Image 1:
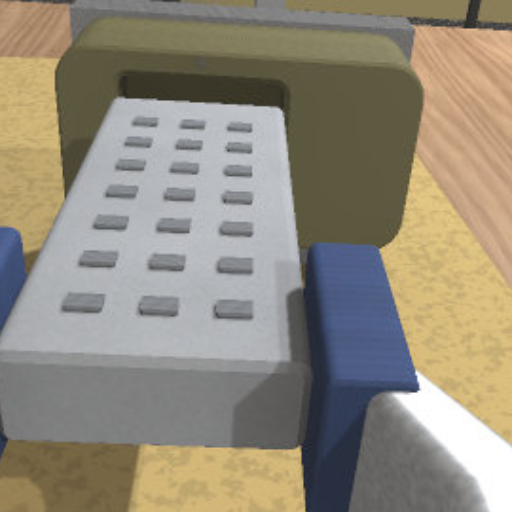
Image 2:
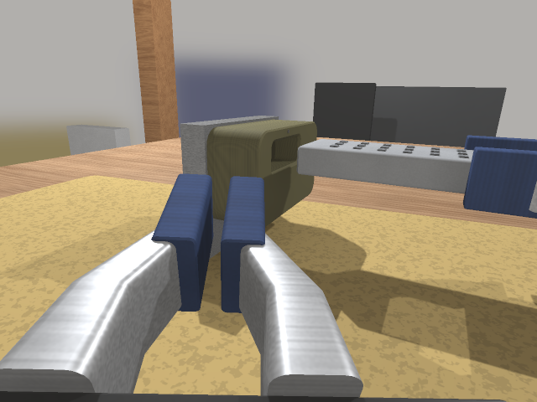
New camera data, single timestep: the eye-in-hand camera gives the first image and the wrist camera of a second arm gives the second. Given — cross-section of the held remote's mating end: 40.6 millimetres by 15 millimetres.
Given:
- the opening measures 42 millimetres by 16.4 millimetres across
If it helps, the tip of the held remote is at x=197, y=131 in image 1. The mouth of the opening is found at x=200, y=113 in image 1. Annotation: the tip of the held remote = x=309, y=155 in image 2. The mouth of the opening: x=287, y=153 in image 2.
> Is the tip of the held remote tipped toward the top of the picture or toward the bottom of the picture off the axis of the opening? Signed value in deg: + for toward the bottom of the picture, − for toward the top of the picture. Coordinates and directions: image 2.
0
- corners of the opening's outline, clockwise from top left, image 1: x=116, y=75, x=285, y=86, x=280, y=148, x=119, y=139
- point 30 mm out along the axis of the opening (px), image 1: x=193, y=157
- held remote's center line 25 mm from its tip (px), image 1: x=190, y=173
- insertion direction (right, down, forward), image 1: [-0.02, -0.55, 0.84]
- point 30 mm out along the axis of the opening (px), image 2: x=337, y=157
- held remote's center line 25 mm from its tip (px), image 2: x=352, y=159
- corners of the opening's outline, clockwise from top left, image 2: x=272, y=143, x=300, y=135, x=299, y=161, x=272, y=173
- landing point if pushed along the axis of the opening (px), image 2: x=287, y=153
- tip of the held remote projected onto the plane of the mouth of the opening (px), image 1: x=200, y=113
